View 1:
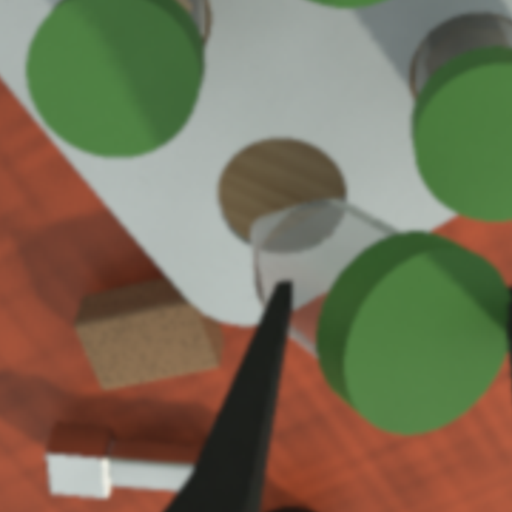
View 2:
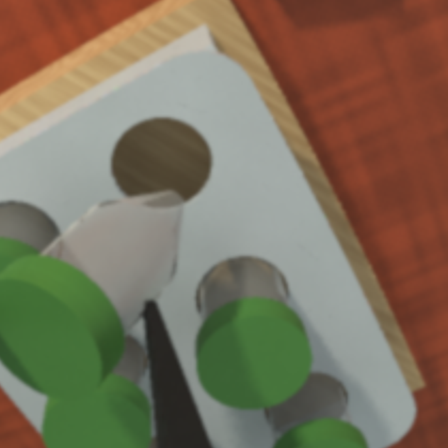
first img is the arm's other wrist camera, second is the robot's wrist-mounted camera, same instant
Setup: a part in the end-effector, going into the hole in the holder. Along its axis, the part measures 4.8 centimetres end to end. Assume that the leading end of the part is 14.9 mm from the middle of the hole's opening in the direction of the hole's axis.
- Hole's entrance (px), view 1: (282, 197)
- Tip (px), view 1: (265, 230)
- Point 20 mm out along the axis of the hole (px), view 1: (277, 255)
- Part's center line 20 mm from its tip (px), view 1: (324, 271)
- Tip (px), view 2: (172, 202)
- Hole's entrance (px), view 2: (161, 165)
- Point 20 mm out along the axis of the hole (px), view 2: (163, 204)
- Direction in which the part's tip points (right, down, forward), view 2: [0.55, -0.49, 0.68]
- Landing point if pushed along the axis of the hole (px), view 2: (170, 173)
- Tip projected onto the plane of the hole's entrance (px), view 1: (269, 188)
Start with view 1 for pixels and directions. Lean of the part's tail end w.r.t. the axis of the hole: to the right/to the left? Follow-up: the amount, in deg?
26.9 degrees right
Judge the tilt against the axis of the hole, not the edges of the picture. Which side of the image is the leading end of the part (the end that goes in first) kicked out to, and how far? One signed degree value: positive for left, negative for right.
26.9°
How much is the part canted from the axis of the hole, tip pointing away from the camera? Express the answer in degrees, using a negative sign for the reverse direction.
12.8
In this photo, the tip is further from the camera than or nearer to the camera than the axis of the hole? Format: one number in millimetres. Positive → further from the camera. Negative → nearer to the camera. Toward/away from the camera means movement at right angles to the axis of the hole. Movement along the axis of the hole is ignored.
-1.4
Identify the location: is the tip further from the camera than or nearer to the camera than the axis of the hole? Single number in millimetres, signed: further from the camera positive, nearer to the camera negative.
-1.4
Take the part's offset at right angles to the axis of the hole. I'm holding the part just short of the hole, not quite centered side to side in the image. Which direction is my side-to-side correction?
Rightward.
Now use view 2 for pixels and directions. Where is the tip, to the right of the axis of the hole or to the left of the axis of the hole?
Right
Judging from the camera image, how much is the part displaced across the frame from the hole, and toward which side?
1.8 mm toward the right
